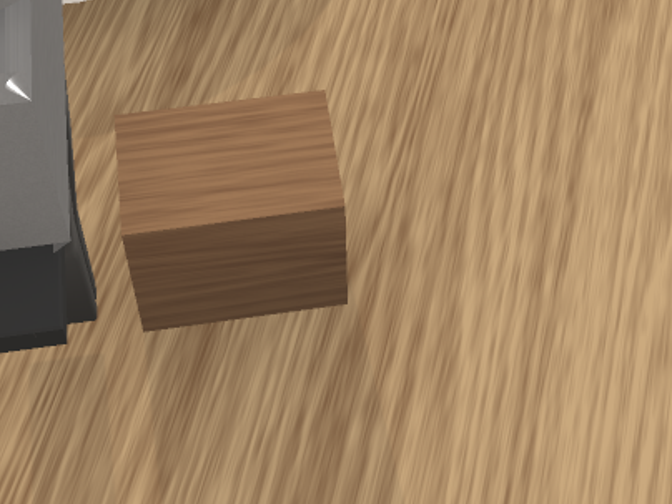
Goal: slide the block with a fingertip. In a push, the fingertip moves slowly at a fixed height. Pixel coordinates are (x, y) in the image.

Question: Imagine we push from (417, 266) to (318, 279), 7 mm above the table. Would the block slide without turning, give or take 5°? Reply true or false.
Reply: false
